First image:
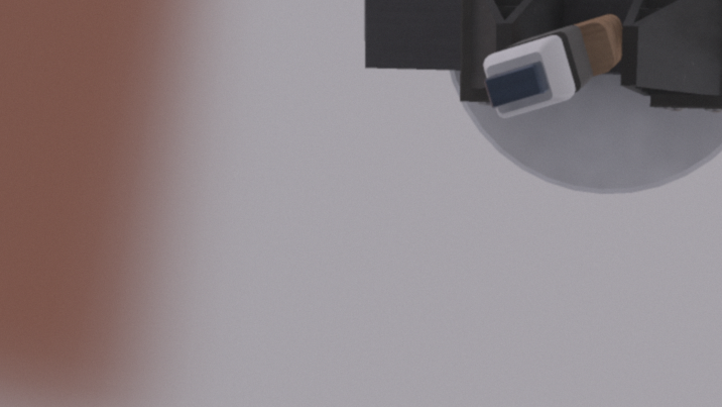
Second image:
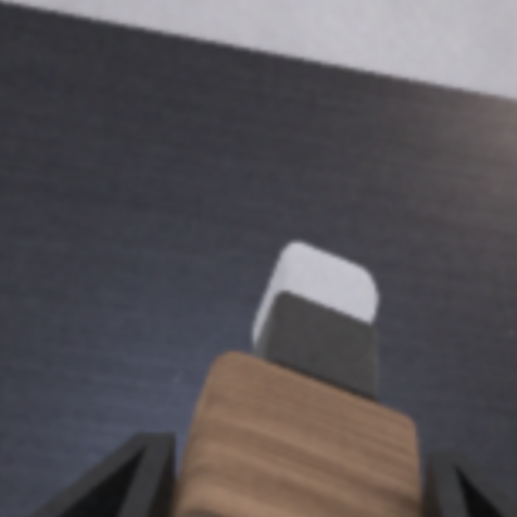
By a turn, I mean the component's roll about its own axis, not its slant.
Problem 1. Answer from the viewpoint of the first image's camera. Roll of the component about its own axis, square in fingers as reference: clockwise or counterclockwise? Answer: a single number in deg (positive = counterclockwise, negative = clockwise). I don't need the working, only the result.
+18
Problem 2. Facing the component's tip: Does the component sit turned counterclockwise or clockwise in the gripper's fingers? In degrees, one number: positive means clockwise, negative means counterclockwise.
-18
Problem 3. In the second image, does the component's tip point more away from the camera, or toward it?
away
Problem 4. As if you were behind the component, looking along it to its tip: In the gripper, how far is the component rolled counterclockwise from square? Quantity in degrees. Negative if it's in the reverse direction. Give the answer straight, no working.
-18
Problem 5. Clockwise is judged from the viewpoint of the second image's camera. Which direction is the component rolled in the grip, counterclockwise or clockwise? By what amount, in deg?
clockwise, 18°
